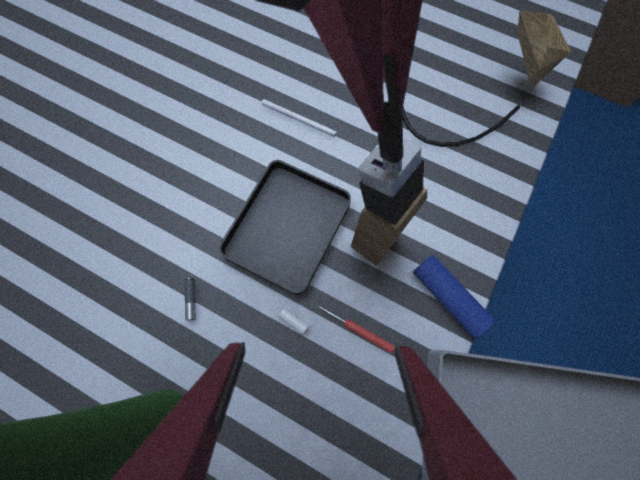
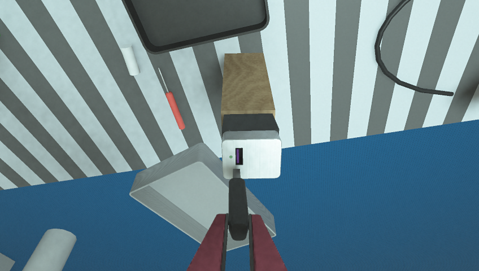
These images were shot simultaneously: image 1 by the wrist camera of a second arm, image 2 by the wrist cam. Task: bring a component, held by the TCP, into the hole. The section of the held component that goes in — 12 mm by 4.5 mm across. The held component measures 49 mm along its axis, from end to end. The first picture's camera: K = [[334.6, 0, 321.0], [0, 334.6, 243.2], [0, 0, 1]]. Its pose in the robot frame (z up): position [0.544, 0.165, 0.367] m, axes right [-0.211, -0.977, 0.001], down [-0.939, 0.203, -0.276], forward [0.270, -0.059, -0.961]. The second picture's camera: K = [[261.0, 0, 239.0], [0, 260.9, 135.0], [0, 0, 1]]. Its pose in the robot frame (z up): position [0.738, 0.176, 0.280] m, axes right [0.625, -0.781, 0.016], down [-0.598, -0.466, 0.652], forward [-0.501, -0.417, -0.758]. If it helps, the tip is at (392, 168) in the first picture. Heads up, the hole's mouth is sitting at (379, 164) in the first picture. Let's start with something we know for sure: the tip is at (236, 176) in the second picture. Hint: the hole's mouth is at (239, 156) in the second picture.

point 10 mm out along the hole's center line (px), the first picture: (378, 154)
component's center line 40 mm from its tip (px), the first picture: (389, 120)
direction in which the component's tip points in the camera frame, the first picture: [0.23, 0.47, 0.85]
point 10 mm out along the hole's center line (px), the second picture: (239, 164)
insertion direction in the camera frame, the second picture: [-0.01, -0.38, 0.93]
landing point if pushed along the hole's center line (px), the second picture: (236, 173)
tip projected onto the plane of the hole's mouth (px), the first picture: (393, 173)
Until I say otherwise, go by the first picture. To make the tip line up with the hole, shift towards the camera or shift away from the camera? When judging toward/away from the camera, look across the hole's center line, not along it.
away
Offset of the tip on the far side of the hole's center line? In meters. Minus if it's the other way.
-0.0094
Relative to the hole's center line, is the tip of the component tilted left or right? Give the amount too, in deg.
left, 1.1°
